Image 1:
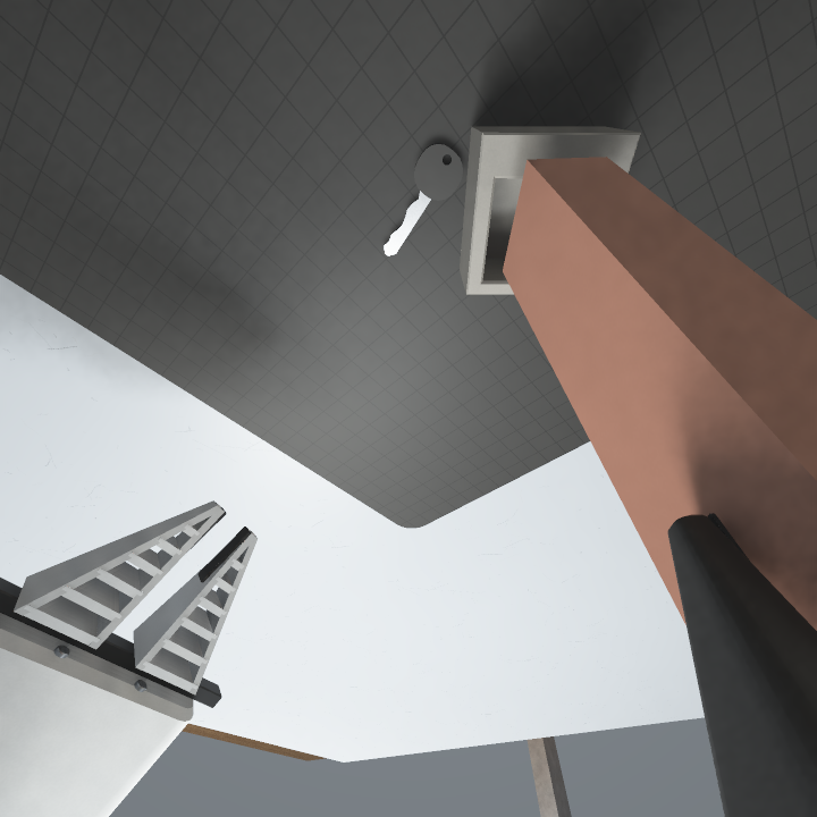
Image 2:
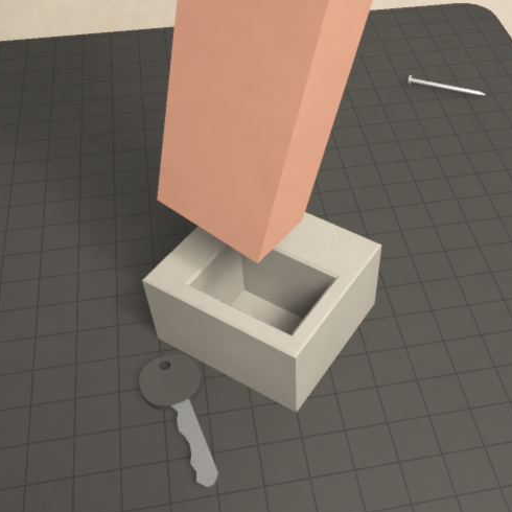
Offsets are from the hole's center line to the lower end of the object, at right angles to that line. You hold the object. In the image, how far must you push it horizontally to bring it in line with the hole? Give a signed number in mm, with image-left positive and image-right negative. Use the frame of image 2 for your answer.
-8.0 mm
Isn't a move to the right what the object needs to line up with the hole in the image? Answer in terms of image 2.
Yes
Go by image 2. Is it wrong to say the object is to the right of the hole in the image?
Yes
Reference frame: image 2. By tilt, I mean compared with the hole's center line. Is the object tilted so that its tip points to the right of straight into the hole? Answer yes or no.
no
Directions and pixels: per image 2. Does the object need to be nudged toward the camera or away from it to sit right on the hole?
Toward it
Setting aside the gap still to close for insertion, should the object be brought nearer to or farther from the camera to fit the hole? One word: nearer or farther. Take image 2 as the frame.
nearer
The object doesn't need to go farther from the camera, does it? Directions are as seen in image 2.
No, it doesn't.
